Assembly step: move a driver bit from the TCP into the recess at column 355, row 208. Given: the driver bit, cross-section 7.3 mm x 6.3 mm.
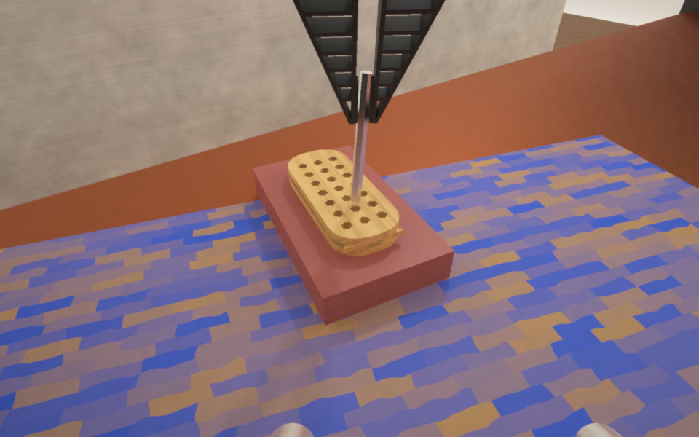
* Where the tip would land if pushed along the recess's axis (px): (355, 204)
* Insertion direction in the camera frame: [0.02, 0.79, 0.62]
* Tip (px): (355, 200)
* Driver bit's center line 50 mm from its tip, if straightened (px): (354, 132)
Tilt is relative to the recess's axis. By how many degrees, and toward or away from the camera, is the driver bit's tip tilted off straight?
9 degrees, toward the camera.
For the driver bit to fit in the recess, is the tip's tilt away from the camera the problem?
No
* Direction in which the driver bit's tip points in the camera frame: [-0.07, 0.87, 0.49]
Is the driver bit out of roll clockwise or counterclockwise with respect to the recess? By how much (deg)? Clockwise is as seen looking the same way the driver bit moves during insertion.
Can't tell exactly from this view: probably between 21° clockwise and 15° counterclockwise. A closer look or another angle would help.
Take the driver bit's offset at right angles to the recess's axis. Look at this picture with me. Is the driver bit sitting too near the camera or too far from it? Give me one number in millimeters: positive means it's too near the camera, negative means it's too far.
-5 mm
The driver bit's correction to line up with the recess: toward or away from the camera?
Toward
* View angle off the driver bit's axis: 63°
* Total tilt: 10°
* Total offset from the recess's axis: 5 mm
